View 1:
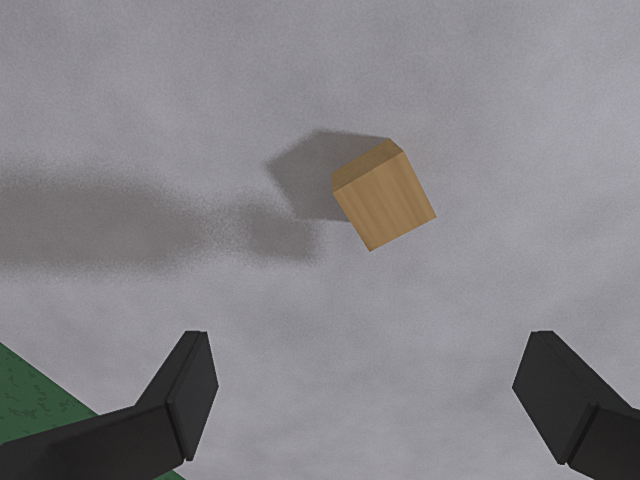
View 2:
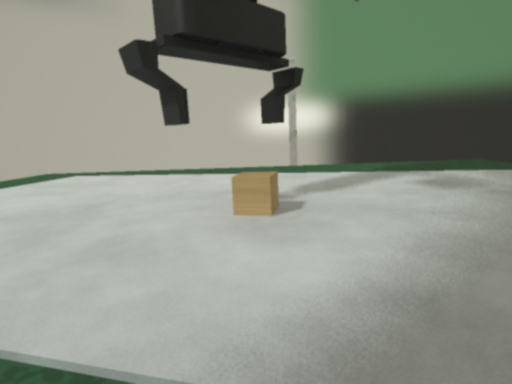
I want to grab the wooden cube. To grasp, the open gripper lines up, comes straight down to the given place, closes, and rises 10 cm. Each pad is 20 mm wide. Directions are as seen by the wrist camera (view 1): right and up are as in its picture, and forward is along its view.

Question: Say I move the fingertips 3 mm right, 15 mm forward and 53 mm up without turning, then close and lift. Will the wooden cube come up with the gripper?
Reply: Yes

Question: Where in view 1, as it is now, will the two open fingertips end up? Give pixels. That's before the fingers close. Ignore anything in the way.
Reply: (240, 176) and (500, 173)

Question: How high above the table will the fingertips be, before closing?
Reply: 21 mm

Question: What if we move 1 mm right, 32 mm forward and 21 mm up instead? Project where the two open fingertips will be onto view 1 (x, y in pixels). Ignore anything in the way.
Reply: (244, 271) and (468, 270)

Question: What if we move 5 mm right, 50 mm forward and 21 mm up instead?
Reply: (263, 267) and (457, 266)

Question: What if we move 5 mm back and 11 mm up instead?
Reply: (206, 322) and (533, 322)

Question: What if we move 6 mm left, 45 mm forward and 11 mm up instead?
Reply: (236, 292) and (437, 291)
